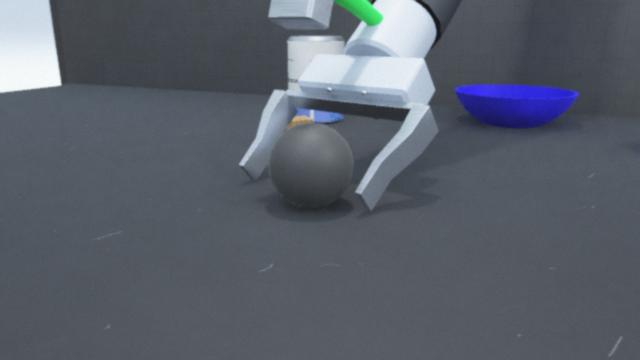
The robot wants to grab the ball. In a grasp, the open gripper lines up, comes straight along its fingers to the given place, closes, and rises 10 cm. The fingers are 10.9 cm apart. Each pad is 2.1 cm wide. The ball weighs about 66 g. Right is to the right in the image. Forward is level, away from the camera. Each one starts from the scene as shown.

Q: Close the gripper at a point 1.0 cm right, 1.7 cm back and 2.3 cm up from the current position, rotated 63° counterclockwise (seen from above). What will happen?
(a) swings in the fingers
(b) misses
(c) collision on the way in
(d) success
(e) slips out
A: d

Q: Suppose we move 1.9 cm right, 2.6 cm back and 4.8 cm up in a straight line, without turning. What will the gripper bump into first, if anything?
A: Nothing

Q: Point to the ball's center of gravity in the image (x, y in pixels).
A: [311, 165]
